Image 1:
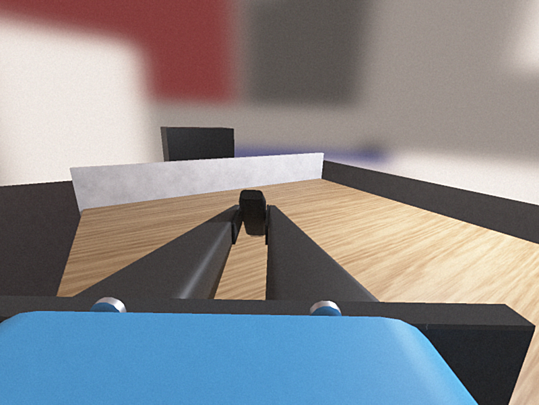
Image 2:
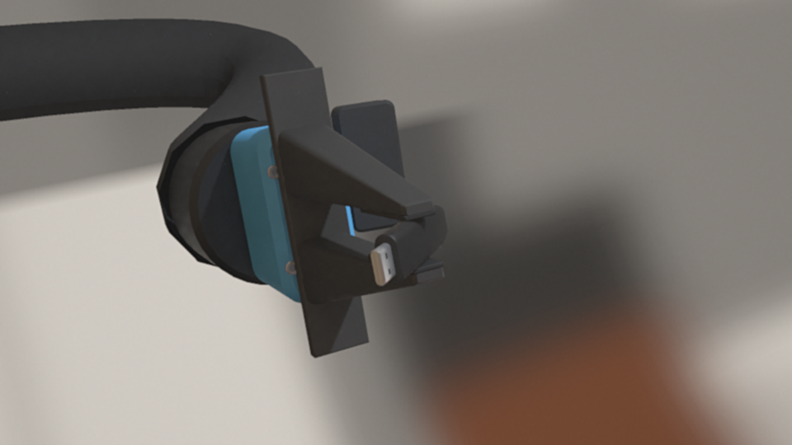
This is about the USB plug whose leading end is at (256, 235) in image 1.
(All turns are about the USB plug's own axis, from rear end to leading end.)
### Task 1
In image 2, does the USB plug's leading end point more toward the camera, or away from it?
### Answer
toward

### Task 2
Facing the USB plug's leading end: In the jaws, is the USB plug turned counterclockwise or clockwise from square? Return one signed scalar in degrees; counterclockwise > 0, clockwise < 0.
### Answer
2
